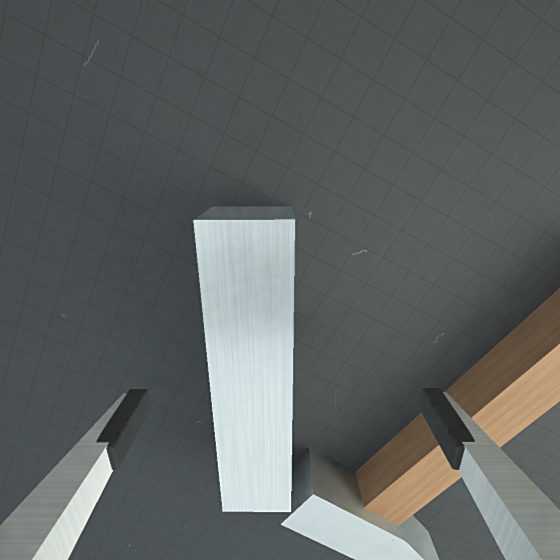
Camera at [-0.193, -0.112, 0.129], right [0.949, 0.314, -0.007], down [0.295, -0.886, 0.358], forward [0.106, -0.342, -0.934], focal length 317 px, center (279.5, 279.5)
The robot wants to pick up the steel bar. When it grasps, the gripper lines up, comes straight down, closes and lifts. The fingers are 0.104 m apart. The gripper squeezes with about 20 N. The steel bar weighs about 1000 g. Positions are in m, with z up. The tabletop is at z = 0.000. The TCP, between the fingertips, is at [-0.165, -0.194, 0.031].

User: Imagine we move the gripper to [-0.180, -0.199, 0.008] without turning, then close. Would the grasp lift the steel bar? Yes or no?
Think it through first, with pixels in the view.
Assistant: Open fingertips: [136, 363] and [364, 362]
Their height above the table: 0.008 m
Way in: clear.
The fingers overlap it by 0.021 m from their tips.
Width at the pads: 0.031 m
Once gripped, the pads press on it head-on.
Weight: about 1000 g
Center of mass: [254, 370], 0.001 m horizontally from the middle of where it's gripped
The pads can hold that.
Answer: Yes
